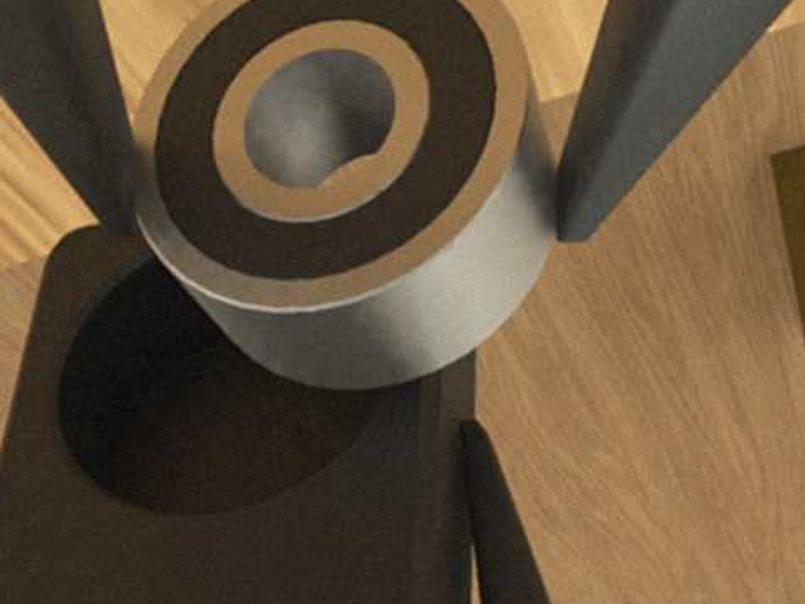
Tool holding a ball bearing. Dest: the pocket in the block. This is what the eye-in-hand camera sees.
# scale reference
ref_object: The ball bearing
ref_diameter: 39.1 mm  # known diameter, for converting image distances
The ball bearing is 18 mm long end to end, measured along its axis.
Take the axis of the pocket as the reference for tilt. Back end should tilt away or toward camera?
away

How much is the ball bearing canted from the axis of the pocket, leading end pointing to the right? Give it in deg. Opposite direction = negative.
+7

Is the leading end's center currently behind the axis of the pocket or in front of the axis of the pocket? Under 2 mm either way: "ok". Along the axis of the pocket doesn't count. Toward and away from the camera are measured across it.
behind

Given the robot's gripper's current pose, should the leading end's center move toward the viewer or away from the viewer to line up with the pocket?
toward

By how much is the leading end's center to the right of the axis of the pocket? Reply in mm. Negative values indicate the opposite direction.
+20.6
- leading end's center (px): (371, 216)
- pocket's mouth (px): (220, 354)
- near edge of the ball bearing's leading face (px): (445, 365)
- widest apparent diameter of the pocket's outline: 360 px
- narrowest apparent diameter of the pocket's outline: 265 px
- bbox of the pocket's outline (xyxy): [54, 219, 396, 508]
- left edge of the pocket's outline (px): (56, 423)
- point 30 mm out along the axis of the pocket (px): (117, 154)
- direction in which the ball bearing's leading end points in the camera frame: [0.33, 0.30, 0.90]
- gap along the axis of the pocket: 7.8 mm
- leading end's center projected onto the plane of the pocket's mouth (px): (387, 265)
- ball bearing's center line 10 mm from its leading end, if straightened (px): (349, 146)
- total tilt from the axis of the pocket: 14°
